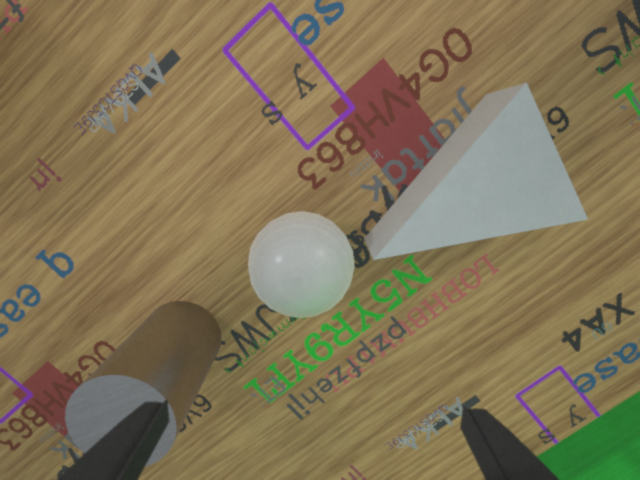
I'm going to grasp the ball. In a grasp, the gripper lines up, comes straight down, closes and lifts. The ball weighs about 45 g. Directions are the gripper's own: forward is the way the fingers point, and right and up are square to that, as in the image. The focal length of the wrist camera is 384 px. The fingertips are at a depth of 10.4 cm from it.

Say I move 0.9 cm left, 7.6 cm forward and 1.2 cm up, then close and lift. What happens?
It slips out of the fingers as they lift.

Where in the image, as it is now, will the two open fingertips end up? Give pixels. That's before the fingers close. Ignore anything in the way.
(211, 274) and (385, 278)

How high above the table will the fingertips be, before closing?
4.4 cm

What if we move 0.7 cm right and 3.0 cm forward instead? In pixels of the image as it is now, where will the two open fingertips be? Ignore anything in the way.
(221, 353) and (450, 357)

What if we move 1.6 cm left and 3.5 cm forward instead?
(161, 344) and (382, 349)

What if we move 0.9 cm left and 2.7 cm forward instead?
(172, 355) and (405, 360)

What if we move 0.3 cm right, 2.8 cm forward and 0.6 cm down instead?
(209, 370) and (438, 375)

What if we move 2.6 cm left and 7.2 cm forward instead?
(172, 301) and (347, 305)

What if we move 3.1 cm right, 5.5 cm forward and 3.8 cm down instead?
(295, 402) and (477, 406)
